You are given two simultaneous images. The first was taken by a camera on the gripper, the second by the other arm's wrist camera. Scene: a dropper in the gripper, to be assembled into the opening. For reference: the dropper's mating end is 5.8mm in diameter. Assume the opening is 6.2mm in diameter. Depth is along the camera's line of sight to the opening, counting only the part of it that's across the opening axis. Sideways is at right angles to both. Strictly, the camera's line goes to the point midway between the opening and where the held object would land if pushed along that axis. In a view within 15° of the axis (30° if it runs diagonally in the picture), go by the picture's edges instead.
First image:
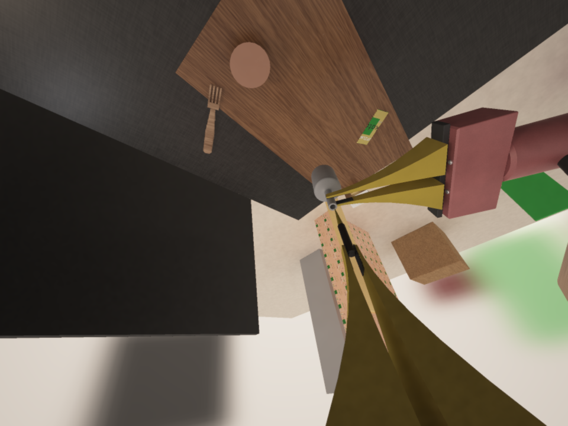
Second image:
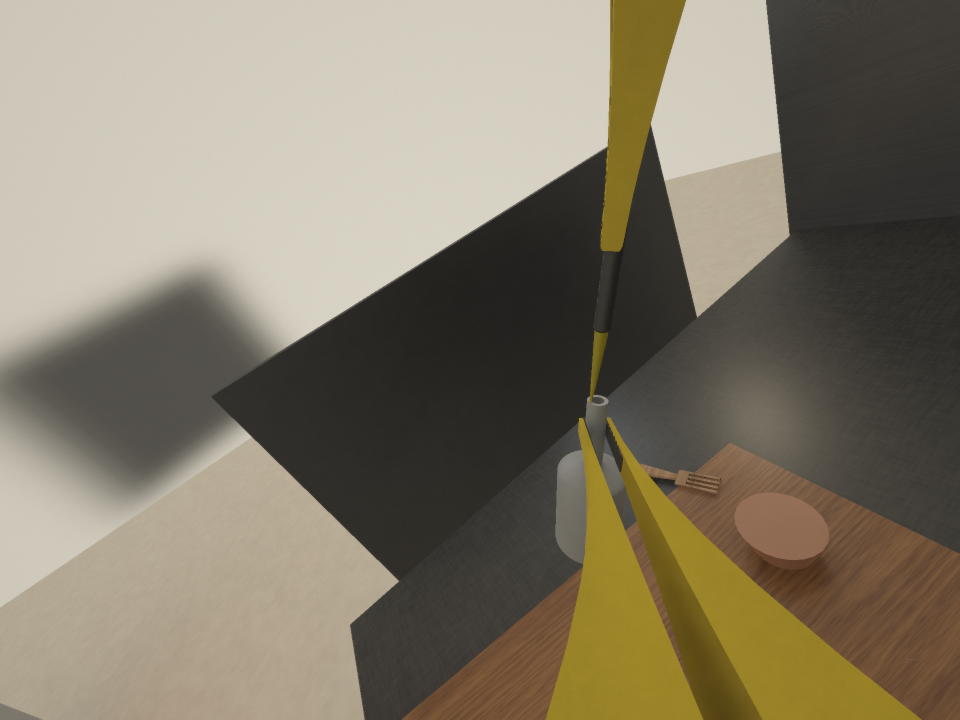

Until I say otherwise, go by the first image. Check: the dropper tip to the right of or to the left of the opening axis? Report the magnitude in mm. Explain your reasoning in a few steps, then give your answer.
Tip at (334, 209), opening at (332, 206)
Gap along the axis ≈ 0.2 mm
Pushed straight in, it lands at (334, 209)
Its miss has a component of 1.2 px to the right
Scale that way ≈ 0.9 px/mm
Offset = 1.2 / 0.9 = 1.3 mm
So: Right, 1.3 mm
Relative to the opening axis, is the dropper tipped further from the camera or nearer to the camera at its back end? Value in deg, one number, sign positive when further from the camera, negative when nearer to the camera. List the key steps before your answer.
If it were straight, the dropper would be seen about 32° from end-on
It's seen about 29° from end-on
Its back end leans 32 - 29 = 3° nearer to the camera, so its tip points further from the camera
So: -3
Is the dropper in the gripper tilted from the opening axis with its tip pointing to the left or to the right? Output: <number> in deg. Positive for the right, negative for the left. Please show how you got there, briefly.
Tip at (334, 209)
50 mm back along its center line: (344, 233)
If it were straight, that would be at (343, 236)
The difference has a component of 1.1 px to the right
At about 1.1 px/mm, that's 1.1 / 1.1 = 1.0 mm
Its back end leans asin(1.0 / 50) = 1° that way, so its tip points to the left
So: -1
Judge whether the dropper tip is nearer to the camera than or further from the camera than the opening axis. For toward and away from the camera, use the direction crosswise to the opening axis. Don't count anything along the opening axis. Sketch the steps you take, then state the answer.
The first image: tip at (334, 209), opening at (332, 206)
The second image: tip at (590, 402), opening at (597, 400)
Let g be the gap along the axis, d the offset away from the first image's camera, and s the offset to the right in the first image
s ≈ 1.4 mm
In the first image it looks 3.2 mm out along the axis: 0.52 g + 0.85 d = 3.2
In the second image it looks -1.1 mm out along the axis: 0.86 g - 0.18 d - 0.48 s = -1.1
Solving: g = 0.3 mm, d = 3.6 mm
So: Further
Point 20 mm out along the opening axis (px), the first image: (335, 216)
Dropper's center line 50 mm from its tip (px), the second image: (606, 298)
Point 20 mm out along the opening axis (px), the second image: (600, 362)
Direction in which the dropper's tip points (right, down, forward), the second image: [0.01, 0.90, 0.44]
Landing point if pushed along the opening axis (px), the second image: (590, 402)
